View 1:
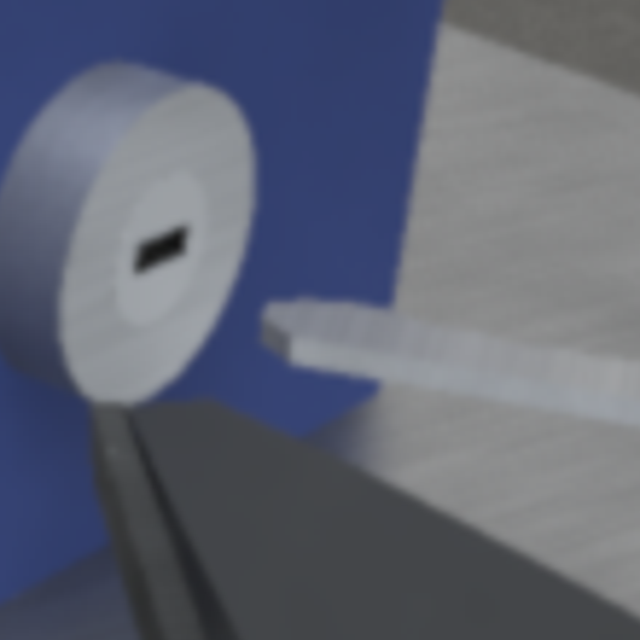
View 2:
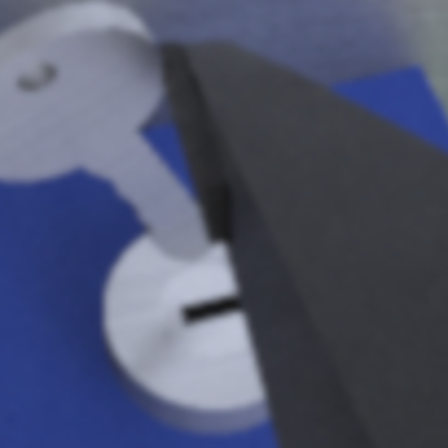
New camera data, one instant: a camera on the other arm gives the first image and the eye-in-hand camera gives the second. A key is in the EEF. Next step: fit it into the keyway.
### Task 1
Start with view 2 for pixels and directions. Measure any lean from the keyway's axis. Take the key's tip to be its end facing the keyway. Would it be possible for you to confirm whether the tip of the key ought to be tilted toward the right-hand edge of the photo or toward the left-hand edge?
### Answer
It ought to be tilted toward the left-hand edge.
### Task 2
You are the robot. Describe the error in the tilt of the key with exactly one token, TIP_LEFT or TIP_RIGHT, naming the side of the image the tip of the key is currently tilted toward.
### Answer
TIP_RIGHT
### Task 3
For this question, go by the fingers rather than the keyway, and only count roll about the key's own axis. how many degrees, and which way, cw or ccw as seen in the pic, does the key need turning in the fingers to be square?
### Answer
20° cw
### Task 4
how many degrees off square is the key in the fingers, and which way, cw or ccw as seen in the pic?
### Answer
20° ccw
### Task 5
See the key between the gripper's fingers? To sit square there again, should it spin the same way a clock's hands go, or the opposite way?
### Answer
It should spin the same way as a clock's hands, by 20°.
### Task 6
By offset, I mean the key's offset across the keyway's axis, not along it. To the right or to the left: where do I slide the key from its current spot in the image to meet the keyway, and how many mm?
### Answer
To the right, 2.2 mm
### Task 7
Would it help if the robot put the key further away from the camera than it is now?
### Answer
No
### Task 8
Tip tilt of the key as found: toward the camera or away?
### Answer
As found, the tip is tilted 9° away from the camera.
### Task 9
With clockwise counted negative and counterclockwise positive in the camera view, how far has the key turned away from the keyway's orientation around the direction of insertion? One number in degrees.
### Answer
+8°
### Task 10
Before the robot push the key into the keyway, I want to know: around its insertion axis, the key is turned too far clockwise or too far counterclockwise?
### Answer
Too far counterclockwise
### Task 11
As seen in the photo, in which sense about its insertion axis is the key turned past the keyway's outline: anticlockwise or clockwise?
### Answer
anticlockwise
